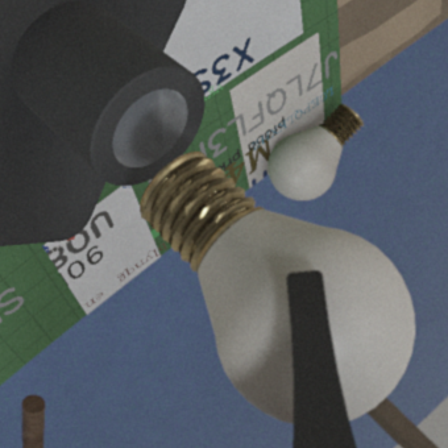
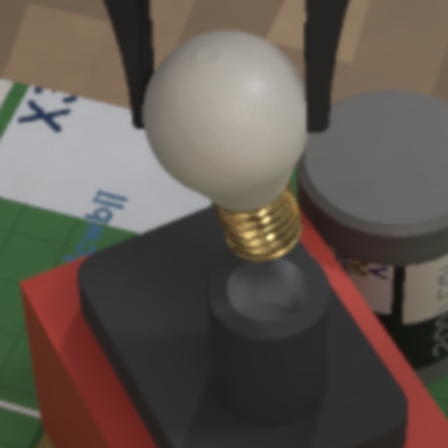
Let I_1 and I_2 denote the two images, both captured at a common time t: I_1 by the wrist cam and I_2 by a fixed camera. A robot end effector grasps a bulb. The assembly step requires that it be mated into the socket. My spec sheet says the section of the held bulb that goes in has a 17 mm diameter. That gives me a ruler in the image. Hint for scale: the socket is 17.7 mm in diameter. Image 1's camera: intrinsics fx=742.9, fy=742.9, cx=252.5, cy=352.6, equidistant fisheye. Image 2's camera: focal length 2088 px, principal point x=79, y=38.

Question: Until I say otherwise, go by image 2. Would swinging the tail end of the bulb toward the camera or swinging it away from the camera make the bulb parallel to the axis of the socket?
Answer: Toward

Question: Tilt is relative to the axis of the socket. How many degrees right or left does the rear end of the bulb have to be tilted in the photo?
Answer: 11° right.

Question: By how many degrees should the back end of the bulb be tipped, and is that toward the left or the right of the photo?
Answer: 11°, toward the right.

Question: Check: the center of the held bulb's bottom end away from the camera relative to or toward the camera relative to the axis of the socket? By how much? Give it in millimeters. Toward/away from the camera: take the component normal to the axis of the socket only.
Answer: 5 mm away

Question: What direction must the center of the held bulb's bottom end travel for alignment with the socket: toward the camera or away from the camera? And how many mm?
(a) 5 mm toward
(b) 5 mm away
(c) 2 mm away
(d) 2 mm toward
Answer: a
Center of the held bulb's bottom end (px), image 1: x=172, y=184
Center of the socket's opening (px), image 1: x=151, y=129
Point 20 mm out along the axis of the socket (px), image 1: x=215, y=184
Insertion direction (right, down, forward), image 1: [-0.65, -0.66, 0.39]
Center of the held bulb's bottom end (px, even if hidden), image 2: x=265, y=233
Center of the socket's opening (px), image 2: x=267, y=288
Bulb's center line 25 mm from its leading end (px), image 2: x=240, y=155
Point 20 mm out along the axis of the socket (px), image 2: x=266, y=230
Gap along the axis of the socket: 13 mm
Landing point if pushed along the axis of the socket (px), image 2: x=265, y=269
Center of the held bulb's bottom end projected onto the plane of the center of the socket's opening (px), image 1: x=133, y=149
